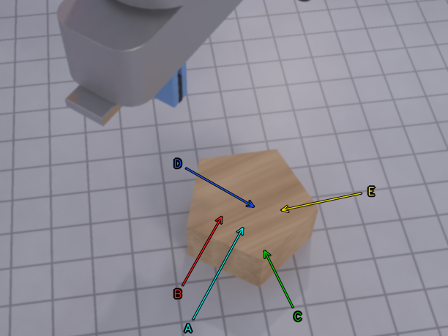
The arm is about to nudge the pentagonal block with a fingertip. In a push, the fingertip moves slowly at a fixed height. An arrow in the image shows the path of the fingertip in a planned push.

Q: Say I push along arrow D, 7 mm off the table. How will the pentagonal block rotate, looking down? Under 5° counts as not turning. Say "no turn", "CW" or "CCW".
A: CW

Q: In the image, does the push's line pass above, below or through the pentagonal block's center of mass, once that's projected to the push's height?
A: Above it

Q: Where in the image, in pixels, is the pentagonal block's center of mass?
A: (247, 214)

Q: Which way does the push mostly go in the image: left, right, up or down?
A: right

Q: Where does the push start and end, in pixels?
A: From (186, 168) to (253, 206)
